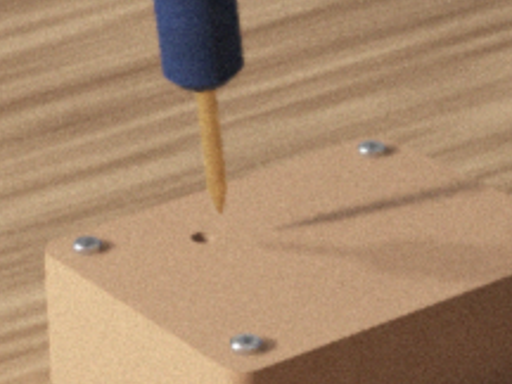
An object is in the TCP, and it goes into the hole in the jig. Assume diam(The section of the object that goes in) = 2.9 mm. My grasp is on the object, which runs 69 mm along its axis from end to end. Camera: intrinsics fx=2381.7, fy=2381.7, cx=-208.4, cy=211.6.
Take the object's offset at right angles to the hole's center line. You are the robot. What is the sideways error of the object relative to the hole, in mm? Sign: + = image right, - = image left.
+2.6 mm
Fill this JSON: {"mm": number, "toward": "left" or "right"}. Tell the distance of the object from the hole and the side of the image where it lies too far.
{"mm": 2.6, "toward": "right"}
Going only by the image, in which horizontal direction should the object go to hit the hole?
Leftward
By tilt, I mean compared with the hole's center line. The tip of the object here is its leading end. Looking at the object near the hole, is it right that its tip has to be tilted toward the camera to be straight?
Yes
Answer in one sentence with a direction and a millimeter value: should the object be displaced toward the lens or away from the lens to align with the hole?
It should be displaced 1.7 mm away from the lens.
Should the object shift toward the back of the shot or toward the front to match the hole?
Toward the back
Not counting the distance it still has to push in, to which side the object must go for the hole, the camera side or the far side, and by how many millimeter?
To the far side, 1.7 mm.
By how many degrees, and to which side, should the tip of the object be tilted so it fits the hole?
5° to the left
